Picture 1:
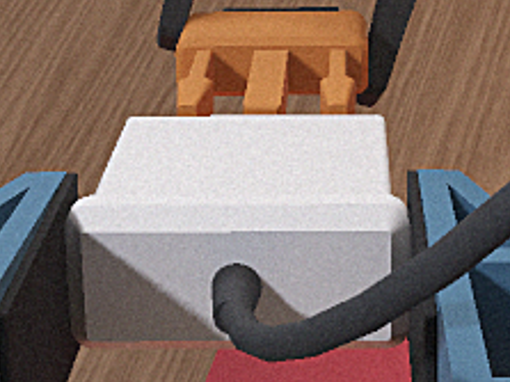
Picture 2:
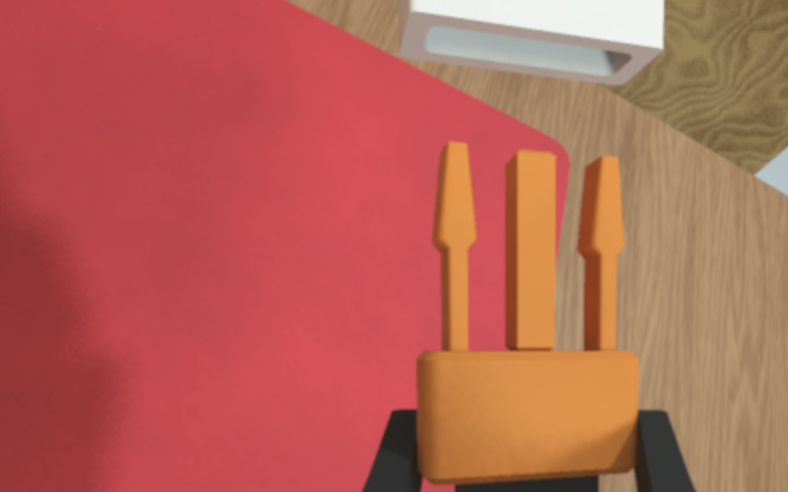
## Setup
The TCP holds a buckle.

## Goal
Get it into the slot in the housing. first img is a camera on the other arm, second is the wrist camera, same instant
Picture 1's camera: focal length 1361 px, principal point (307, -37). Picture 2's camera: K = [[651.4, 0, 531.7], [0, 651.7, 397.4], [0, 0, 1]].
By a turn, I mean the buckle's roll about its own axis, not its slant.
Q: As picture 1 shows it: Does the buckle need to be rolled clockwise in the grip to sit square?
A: yes
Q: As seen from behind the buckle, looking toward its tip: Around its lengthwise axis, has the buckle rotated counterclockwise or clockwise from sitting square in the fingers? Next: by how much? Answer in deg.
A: 17° clockwise
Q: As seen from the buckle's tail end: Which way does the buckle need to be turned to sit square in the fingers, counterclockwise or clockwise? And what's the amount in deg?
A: 17° counterclockwise
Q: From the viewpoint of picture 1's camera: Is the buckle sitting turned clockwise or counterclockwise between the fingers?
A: counterclockwise
